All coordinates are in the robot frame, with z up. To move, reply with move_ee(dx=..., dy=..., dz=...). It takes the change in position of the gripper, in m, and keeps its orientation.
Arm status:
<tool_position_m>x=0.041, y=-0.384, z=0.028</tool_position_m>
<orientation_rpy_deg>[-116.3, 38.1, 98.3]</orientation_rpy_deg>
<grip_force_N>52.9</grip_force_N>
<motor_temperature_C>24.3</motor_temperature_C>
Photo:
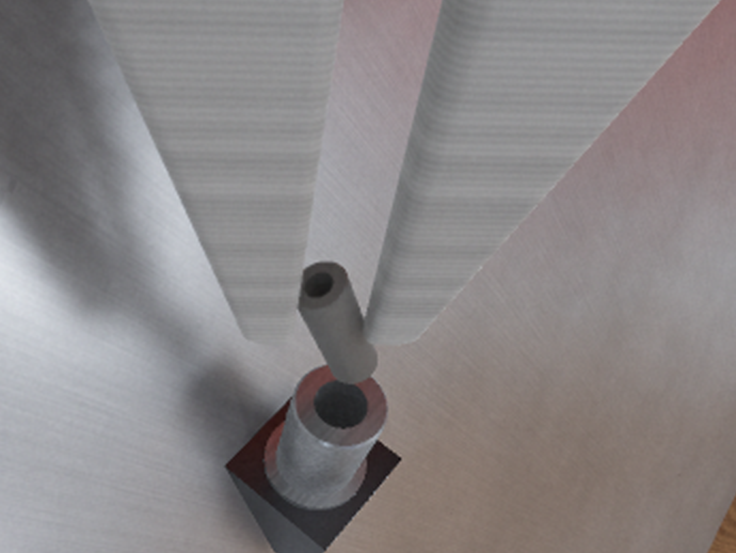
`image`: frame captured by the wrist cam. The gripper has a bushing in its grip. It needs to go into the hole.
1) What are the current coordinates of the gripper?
x=0.041, y=-0.384, z=0.028
